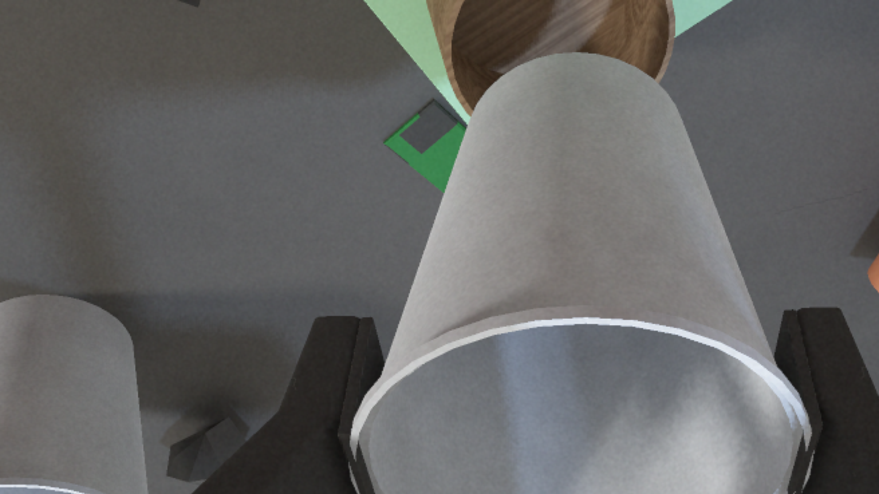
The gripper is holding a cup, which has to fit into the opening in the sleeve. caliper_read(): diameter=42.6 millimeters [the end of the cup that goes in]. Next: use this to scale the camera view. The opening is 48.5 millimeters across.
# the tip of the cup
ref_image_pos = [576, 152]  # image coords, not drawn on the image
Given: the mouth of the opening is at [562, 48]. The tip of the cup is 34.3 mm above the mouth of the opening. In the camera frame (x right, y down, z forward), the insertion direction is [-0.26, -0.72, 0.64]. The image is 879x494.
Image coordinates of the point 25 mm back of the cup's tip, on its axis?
[577, 236]
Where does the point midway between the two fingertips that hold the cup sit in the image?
[580, 360]
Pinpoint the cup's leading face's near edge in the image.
[535, 58]
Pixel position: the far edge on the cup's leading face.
[610, 231]
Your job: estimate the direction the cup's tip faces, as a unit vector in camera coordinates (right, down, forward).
[-0.03, -0.75, 0.66]
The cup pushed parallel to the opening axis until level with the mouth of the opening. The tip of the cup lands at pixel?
[538, 61]
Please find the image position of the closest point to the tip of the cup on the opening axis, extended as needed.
[604, 137]
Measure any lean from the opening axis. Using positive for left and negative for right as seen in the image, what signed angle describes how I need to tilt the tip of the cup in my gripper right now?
13°
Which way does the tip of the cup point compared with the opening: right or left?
Right
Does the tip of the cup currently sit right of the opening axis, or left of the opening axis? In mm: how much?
left, 6 mm
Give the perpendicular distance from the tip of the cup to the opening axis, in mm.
6 mm
